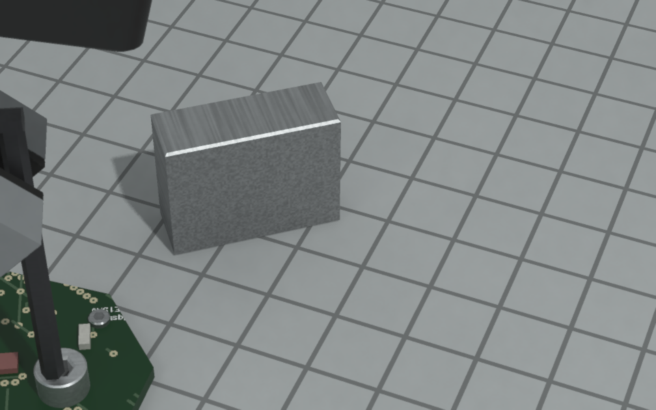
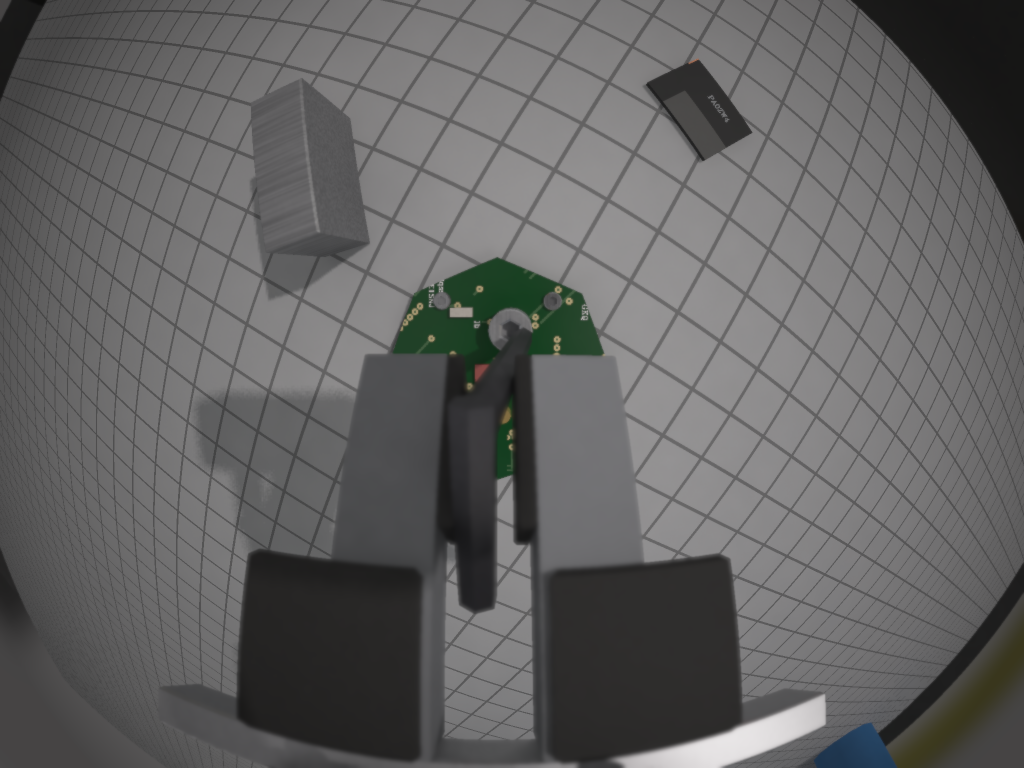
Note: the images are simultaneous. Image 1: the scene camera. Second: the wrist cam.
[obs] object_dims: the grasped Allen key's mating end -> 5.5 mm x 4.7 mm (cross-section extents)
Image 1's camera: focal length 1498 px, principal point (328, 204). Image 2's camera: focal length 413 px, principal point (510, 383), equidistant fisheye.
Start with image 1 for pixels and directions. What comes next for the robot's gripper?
Tilt the grasped Allen key's tail end 4° nearer to the camera, pivoting on its tip. Shift the grasped Allen key 1.8 mm to the right and 3.5 mm further from the camera. Then push it straight in.
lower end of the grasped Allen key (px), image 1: (53, 373)
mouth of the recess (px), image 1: (60, 366)
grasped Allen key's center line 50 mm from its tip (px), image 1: (24, 207)
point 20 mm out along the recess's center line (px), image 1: (49, 308)
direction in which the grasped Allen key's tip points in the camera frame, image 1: [0.01, 0.77, 0.63]
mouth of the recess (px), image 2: (510, 331)
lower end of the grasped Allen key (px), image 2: (523, 336)
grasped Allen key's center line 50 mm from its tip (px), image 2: (500, 377)
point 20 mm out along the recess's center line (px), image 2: (507, 341)
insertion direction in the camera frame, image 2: [0.04, -0.24, 0.97]
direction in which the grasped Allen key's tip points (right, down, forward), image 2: [0.10, -0.24, 0.96]
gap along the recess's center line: 2.1 mm
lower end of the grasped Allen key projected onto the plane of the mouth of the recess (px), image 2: (523, 335)
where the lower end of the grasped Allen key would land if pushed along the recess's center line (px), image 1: (54, 379)

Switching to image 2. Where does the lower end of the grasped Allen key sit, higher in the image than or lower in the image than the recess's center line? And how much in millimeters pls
lower, 1.3 mm

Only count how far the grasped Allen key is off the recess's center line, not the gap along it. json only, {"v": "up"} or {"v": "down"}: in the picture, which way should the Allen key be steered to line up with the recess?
{"v": "up"}
